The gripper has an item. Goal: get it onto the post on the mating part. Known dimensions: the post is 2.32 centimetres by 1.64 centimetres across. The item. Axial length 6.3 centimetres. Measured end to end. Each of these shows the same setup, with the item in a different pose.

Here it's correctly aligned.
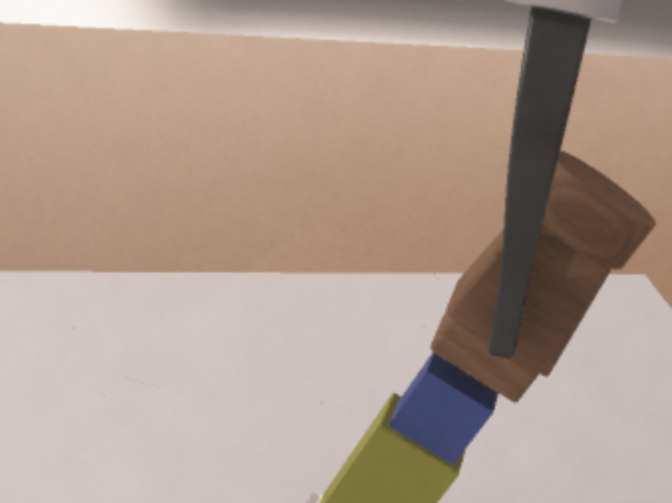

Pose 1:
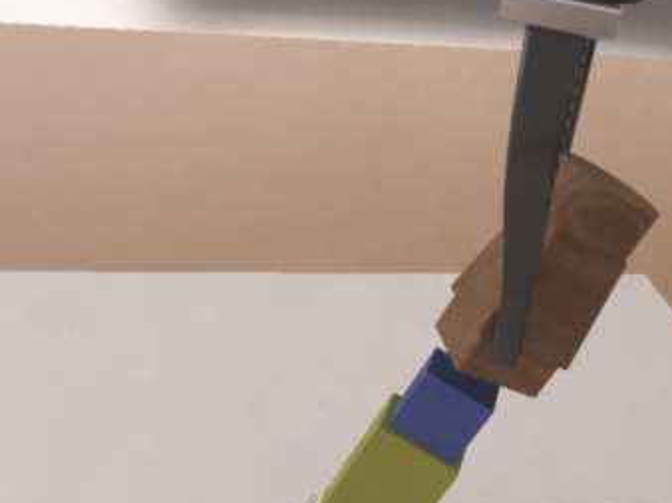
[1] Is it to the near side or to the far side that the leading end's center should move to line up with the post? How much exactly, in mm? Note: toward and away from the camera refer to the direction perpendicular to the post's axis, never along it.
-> 1.5 mm to the far side

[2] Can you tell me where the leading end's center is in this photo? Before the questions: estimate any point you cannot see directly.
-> [485, 361]

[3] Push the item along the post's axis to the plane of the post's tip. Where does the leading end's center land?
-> [468, 384]

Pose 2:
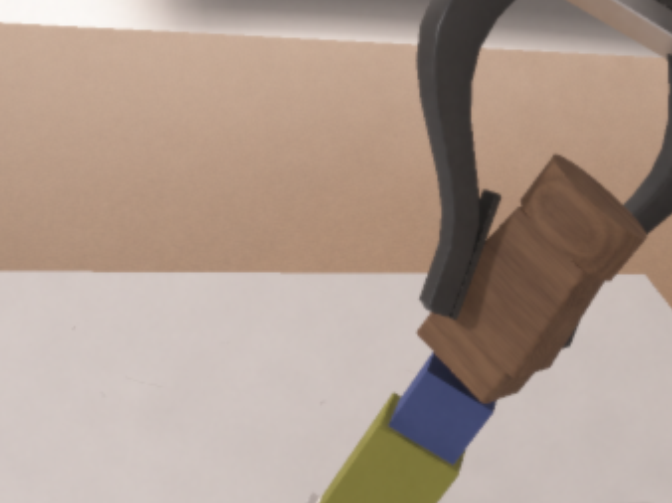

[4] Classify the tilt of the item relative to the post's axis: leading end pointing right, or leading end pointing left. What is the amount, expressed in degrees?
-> 2 degrees left

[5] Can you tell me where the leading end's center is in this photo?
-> [468, 362]

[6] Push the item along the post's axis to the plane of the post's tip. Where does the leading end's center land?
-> [459, 375]

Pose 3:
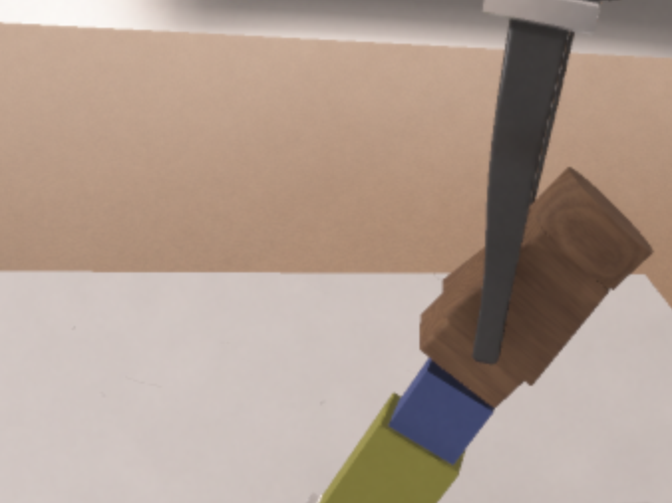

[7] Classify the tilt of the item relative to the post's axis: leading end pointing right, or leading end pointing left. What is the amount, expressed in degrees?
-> 9 degrees left

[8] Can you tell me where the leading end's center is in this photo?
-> [457, 361]

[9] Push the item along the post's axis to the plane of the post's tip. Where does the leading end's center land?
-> [450, 370]

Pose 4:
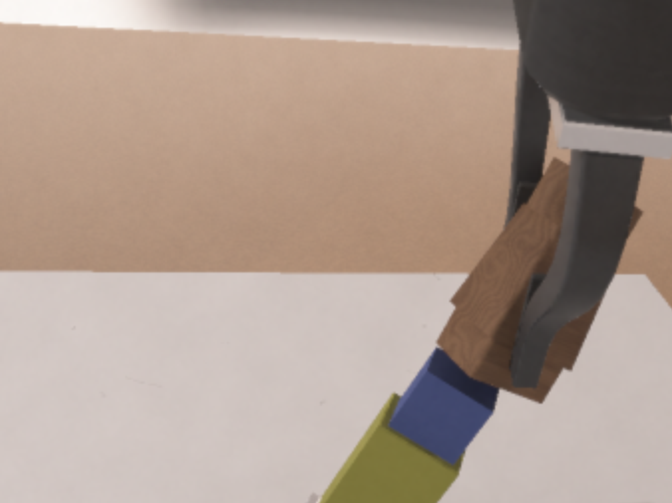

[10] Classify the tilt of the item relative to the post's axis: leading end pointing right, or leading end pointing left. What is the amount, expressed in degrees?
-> 6 degrees right

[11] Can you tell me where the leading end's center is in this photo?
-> [489, 373]

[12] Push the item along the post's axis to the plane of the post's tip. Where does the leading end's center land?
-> [478, 387]

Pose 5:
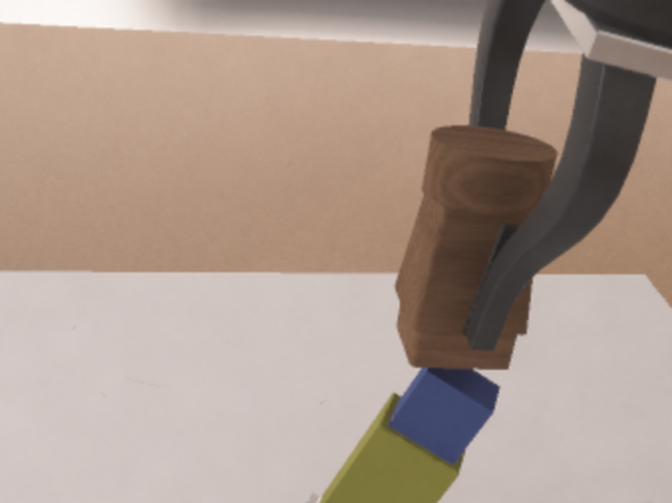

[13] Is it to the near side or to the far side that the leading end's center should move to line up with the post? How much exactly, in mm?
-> 0.2 mm to the near side

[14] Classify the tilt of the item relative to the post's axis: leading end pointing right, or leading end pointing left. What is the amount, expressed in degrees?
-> 20 degrees right

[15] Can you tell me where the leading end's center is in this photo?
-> [451, 347]

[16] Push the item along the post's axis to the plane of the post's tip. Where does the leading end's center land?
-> [441, 361]

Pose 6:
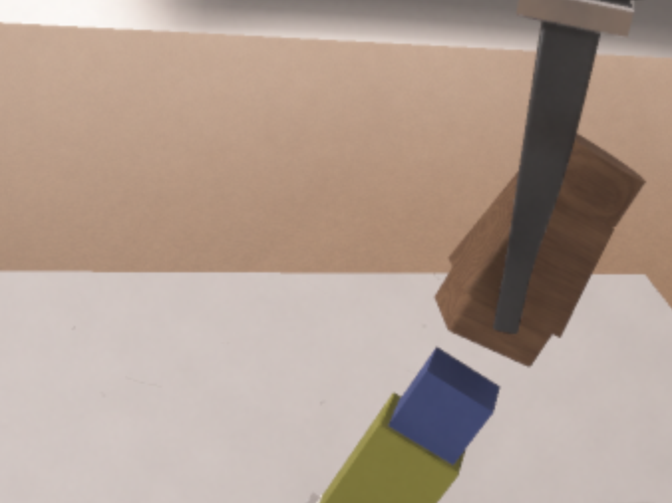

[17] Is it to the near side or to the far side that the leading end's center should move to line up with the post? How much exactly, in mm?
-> 10.1 mm to the near side

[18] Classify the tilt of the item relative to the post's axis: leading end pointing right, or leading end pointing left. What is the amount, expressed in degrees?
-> 3 degrees right

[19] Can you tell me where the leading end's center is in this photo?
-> [481, 332]

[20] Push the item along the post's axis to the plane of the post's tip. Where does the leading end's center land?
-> [462, 358]

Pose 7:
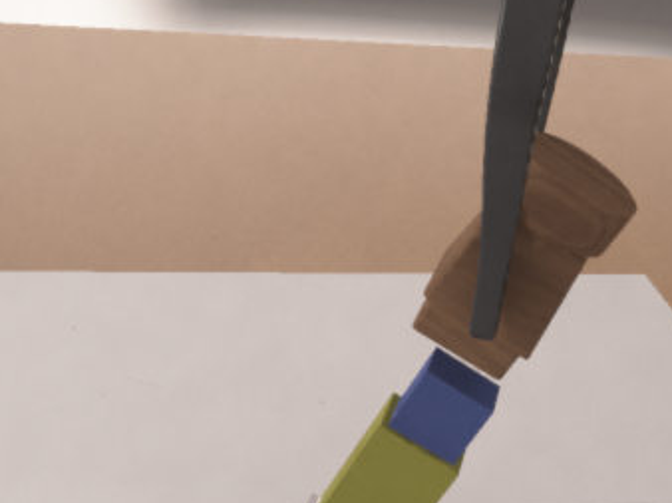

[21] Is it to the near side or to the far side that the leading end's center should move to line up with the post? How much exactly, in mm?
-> 1.3 mm to the near side

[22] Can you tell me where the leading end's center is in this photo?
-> [466, 331]

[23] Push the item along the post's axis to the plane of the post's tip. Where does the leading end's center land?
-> [444, 362]
